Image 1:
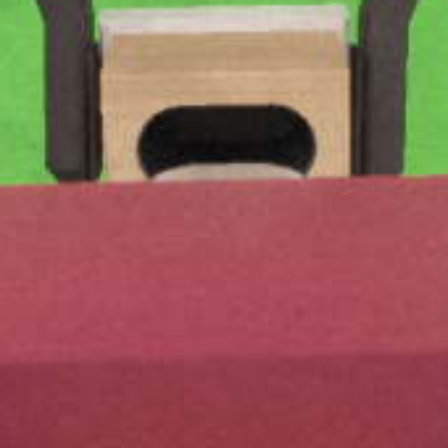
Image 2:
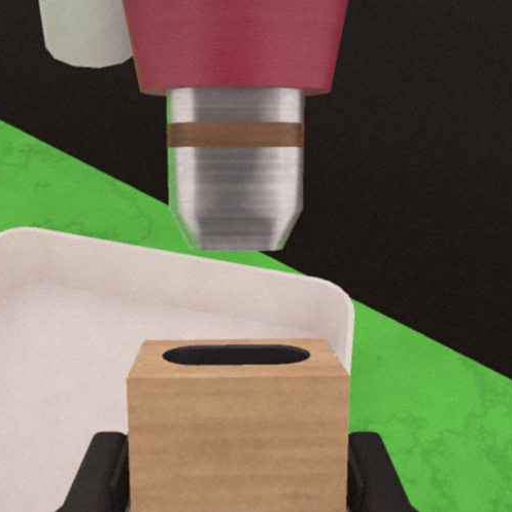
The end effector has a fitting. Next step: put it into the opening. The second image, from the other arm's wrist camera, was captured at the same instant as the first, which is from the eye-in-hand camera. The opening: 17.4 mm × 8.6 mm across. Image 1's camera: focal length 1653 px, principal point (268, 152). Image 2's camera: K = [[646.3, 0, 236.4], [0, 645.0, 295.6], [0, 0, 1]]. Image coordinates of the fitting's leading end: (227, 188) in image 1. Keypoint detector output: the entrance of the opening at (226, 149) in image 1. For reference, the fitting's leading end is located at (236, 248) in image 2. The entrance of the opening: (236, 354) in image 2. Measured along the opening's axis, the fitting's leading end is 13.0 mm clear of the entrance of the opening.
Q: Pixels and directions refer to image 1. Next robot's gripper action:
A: It's lined up and straight, so guide it straight in.
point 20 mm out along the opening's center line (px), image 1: (228, 212)
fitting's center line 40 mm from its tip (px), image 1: (231, 363)
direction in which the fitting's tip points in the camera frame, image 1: [-0.03, -0.28, 0.96]
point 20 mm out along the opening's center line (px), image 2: (235, 188)
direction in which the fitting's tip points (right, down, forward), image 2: [0.00, 0.98, 0.18]
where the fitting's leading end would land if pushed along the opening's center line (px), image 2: (236, 354)
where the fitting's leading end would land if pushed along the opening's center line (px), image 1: (226, 149)
